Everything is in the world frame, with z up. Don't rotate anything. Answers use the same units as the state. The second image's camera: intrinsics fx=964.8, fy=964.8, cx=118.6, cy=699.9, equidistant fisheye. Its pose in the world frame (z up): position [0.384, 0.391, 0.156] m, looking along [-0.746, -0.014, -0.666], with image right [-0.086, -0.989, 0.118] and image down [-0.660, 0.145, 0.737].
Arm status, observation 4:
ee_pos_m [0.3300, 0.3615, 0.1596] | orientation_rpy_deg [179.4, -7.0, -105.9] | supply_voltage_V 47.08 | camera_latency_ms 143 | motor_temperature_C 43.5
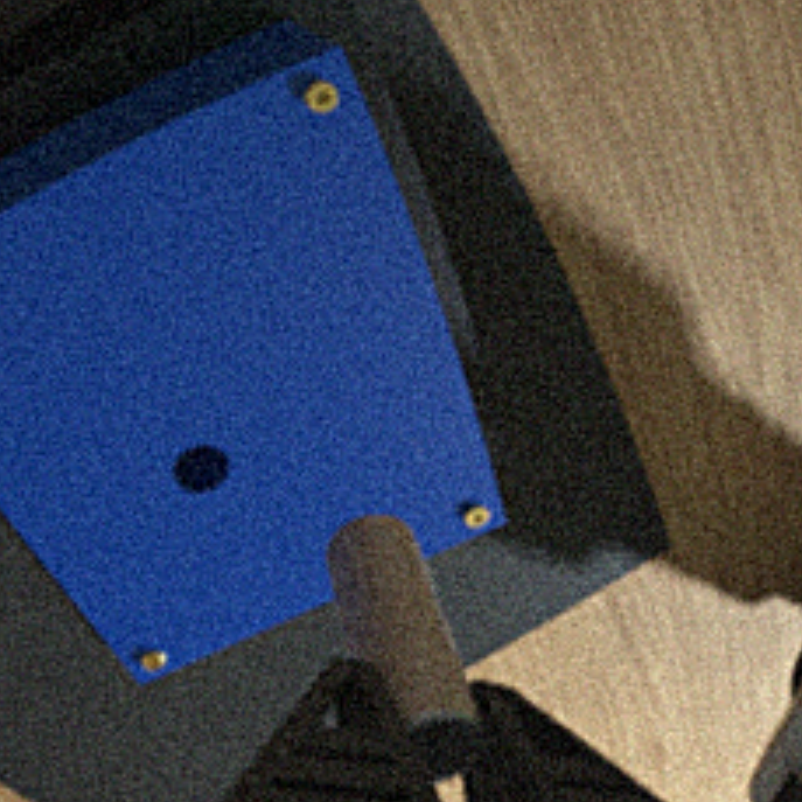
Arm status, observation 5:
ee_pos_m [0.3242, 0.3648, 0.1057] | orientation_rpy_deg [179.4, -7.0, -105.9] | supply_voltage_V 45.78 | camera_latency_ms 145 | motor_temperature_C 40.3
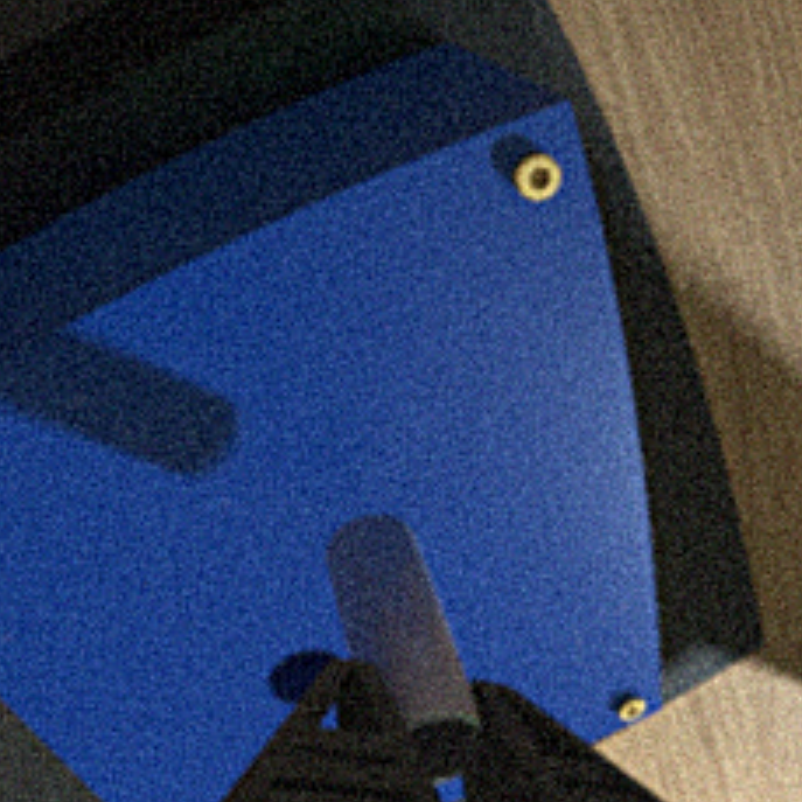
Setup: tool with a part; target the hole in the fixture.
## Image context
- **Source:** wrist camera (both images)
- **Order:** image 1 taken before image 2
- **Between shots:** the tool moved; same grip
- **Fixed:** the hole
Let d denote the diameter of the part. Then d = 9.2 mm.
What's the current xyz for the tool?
[0.3242, 0.3648, 0.1057]

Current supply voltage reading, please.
45.78 V
